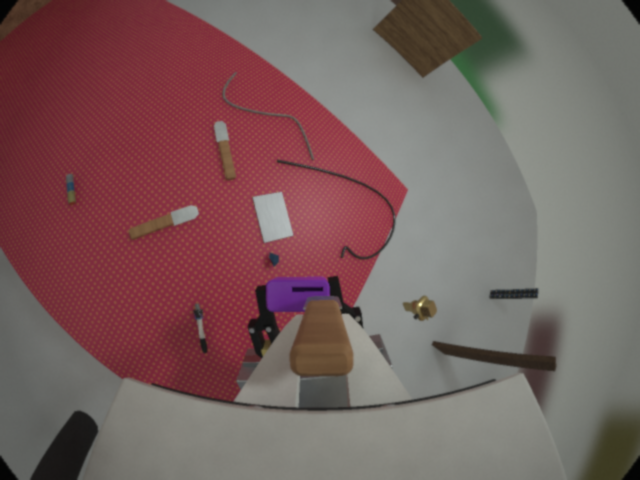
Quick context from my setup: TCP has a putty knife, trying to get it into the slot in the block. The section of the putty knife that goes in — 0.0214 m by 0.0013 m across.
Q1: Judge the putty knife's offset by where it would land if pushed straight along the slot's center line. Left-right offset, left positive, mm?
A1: -12 mm

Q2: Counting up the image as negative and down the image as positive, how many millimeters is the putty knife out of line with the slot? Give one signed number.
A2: +4 mm

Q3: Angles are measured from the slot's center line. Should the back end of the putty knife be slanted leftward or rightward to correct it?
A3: It should be slanted rightward.

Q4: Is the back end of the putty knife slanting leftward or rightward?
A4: It slants leftward.

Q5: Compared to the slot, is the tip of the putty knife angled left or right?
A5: Right.
